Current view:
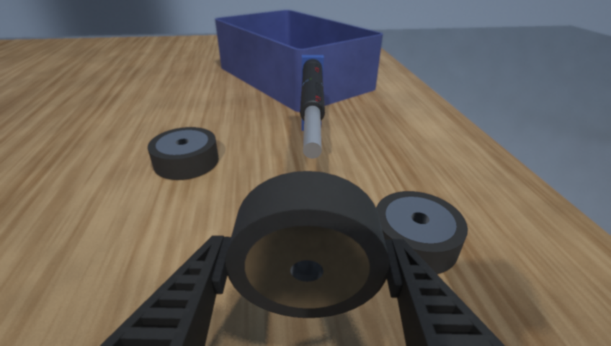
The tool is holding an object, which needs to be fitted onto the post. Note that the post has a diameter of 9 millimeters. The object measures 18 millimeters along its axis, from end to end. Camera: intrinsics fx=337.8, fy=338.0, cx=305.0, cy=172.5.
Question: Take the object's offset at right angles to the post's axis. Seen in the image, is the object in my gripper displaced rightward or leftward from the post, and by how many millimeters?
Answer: Leftward, 2 mm
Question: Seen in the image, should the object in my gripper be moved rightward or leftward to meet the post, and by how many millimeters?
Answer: Rightward, 2 mm
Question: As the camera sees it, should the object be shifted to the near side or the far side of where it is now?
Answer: the far side
